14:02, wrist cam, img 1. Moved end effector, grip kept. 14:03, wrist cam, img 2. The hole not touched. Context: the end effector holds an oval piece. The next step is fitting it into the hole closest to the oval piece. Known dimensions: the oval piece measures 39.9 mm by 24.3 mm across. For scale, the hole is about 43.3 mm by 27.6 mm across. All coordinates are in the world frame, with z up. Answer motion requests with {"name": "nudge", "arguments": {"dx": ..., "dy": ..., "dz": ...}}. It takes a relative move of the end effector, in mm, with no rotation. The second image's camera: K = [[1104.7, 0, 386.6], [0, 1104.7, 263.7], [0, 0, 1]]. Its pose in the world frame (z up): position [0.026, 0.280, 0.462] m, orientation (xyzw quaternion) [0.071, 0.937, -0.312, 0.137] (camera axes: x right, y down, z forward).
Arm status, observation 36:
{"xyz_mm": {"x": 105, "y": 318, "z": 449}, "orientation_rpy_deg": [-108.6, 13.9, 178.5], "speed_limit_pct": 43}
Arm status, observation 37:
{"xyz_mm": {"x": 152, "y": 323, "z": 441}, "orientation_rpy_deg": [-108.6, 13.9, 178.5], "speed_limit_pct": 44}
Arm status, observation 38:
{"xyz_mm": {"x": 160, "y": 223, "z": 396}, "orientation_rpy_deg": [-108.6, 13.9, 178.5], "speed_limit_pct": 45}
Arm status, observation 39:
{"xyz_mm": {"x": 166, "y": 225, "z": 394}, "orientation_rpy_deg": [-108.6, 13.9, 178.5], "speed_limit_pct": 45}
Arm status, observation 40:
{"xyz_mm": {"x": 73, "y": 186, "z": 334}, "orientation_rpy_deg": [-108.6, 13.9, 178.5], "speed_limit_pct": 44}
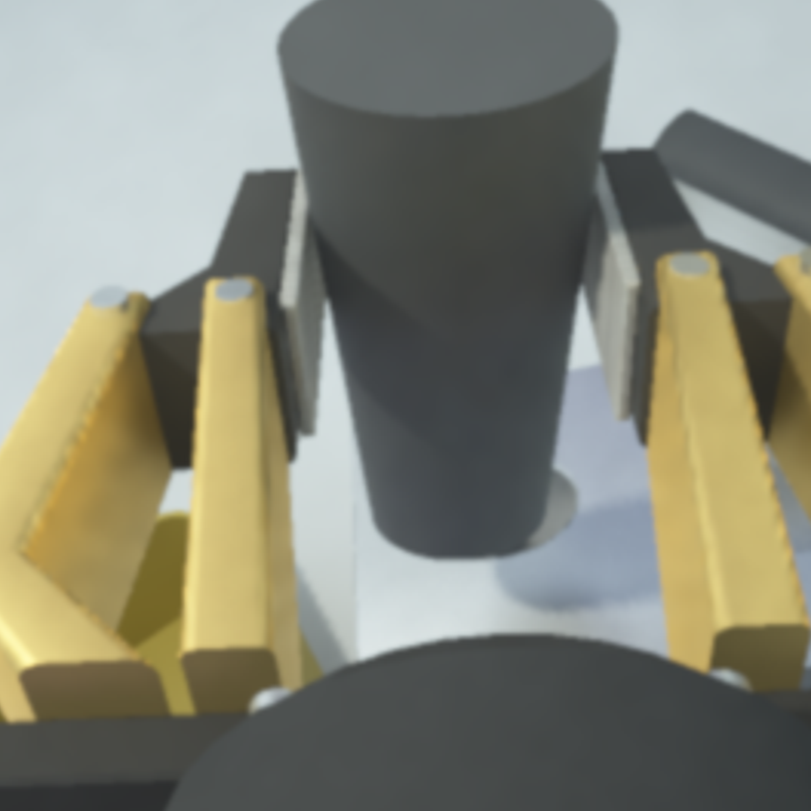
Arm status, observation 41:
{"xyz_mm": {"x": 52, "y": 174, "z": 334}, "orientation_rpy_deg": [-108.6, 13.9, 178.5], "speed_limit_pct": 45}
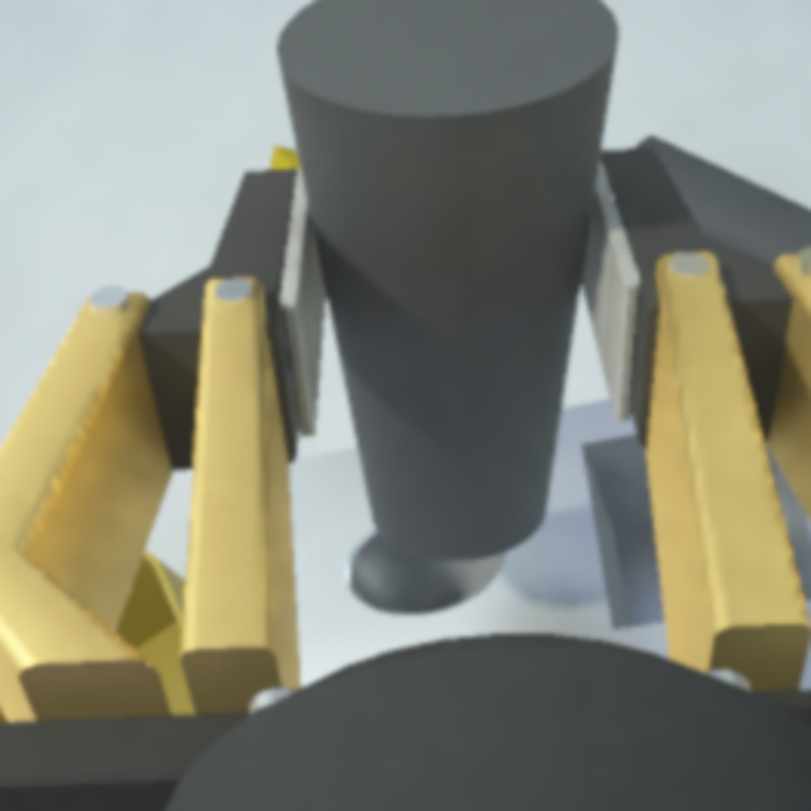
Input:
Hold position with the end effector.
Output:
{"name": "nudge", "arguments": {"dx": 0, "dy": 0, "dz": 0}}
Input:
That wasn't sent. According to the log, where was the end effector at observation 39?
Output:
{"x": 166, "y": 225, "z": 394}
